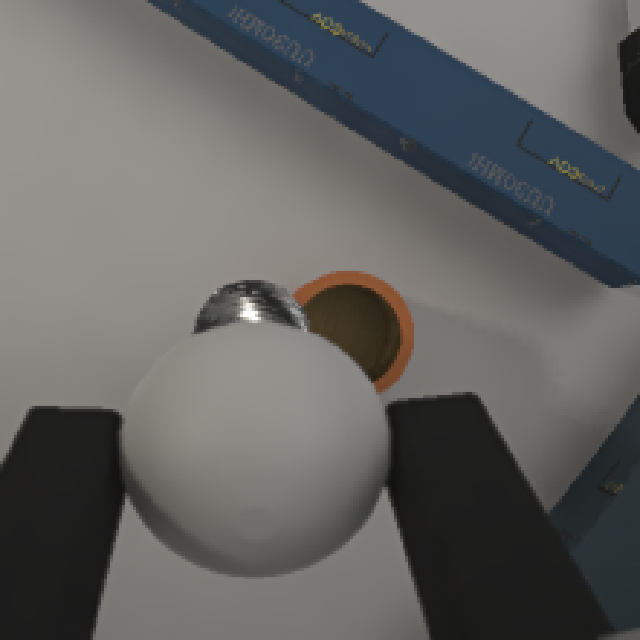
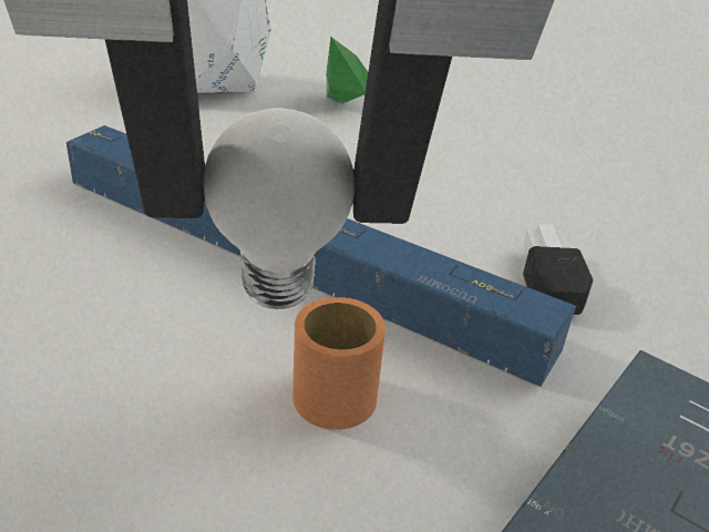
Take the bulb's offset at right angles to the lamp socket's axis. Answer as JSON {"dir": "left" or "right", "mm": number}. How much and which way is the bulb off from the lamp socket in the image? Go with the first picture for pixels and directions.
{"dir": "left", "mm": 15.4}

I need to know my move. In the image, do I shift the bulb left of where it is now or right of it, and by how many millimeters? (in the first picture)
Right of it, 15.4 mm

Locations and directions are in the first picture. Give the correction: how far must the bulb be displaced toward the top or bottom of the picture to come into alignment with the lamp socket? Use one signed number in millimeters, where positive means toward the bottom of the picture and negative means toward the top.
+2.1 mm

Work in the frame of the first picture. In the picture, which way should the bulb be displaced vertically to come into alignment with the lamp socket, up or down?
Down

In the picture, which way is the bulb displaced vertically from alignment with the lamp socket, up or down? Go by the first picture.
Up

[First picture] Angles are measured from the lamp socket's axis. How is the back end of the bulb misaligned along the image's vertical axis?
Tilted down
